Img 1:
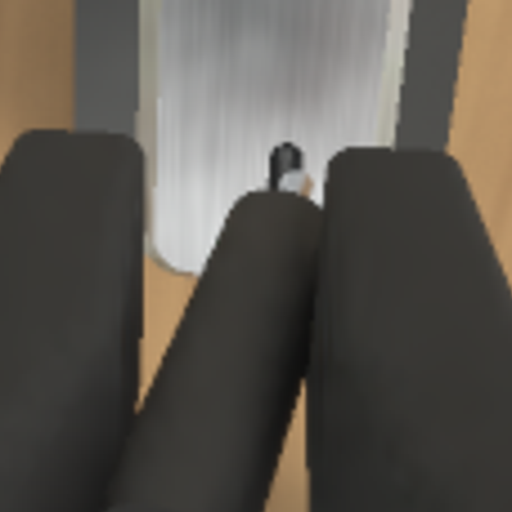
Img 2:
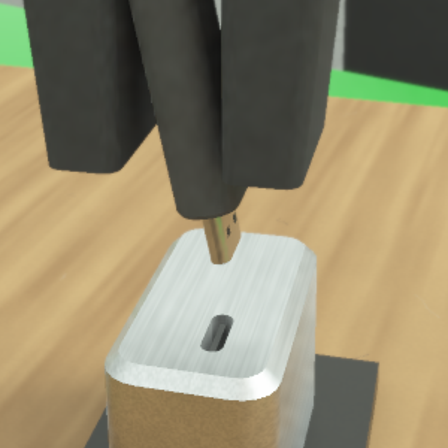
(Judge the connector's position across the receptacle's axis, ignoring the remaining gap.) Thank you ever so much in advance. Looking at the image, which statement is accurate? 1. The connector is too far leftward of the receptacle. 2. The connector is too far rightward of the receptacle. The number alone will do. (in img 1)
2

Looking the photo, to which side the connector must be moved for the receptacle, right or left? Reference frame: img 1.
Left

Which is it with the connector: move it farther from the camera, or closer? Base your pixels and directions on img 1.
Move it farther from the camera, 3.0 mm.

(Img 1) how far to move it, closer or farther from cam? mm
farther, 3.0 mm

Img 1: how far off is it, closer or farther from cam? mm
closer, 3.0 mm

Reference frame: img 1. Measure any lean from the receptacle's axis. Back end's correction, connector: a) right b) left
a

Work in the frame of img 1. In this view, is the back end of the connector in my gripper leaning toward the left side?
Yes
